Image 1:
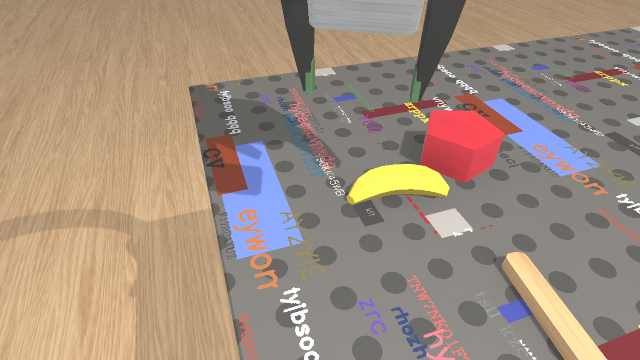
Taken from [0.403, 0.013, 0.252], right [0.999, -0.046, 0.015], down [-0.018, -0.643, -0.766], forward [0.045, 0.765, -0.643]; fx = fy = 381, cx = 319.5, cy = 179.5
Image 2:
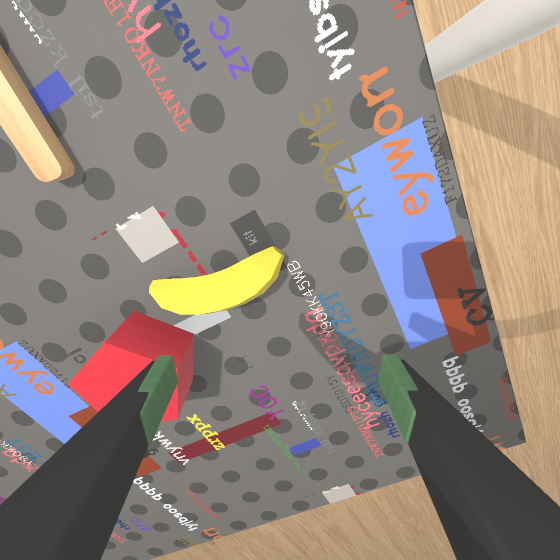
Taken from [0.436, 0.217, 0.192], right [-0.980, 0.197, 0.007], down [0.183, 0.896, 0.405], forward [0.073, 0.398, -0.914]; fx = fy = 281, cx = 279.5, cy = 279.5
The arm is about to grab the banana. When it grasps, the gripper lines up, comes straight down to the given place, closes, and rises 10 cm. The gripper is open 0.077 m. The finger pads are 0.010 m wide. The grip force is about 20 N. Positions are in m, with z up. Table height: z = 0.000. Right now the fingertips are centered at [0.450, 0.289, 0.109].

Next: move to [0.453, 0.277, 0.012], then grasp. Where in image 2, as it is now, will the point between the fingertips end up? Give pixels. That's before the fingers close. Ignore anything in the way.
[270, 256]

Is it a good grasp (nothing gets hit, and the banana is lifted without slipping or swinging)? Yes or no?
No

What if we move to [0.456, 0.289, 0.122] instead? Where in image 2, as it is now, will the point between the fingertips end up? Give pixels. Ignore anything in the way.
[262, 397]

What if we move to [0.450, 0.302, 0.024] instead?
[282, 297]

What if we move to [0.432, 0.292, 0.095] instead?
[322, 344]

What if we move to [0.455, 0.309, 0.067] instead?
[277, 344]

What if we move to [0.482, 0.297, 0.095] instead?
[211, 373]

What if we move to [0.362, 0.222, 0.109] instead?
[558, 115]

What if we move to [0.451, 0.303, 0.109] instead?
[284, 396]
